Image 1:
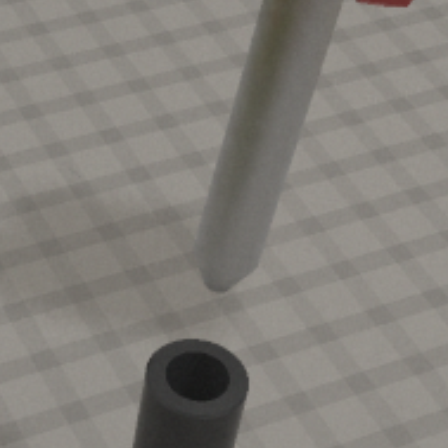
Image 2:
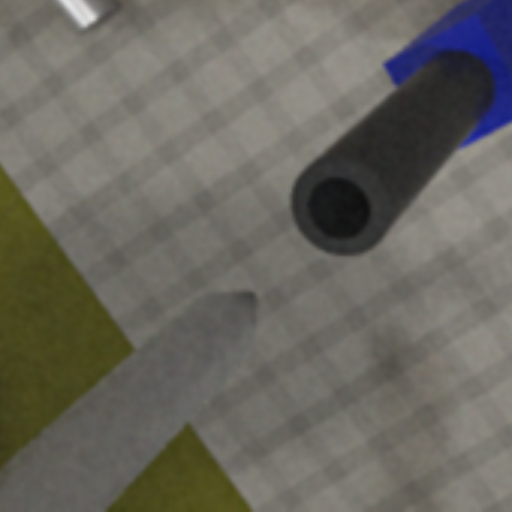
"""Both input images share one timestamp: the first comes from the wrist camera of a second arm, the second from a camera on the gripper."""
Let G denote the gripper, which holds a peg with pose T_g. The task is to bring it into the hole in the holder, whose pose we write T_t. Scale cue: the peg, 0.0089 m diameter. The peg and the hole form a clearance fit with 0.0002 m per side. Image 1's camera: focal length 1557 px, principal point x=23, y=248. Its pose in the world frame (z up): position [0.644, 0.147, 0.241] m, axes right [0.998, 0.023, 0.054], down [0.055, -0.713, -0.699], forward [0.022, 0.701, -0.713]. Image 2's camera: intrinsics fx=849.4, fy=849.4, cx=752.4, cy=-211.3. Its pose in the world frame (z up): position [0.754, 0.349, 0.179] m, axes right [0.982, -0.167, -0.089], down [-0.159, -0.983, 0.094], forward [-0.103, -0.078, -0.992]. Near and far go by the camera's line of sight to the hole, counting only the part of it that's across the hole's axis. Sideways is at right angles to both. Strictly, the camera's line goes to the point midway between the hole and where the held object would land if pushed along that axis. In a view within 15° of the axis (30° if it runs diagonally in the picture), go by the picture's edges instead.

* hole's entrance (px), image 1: x=197, y=376
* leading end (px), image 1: x=217, y=283
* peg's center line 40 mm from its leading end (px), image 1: x=293, y=32
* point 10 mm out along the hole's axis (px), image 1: x=207, y=329
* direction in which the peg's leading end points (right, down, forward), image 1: [-0.14, 0.75, 0.64]
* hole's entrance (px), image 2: x=338, y=208
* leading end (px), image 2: x=244, y=305
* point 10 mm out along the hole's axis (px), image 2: x=294, y=253
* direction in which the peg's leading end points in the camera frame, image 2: [0.02, 0.01, 1.00]
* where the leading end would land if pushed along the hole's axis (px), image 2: x=339, y=208
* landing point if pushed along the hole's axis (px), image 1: x=197, y=376

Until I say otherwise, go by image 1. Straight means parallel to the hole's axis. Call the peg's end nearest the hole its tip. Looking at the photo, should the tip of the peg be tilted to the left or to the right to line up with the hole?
To the right.

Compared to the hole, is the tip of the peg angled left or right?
Left.

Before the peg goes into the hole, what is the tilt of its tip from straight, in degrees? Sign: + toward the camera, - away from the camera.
+6°

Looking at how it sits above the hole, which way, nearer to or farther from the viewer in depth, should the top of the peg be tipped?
Toward the viewer
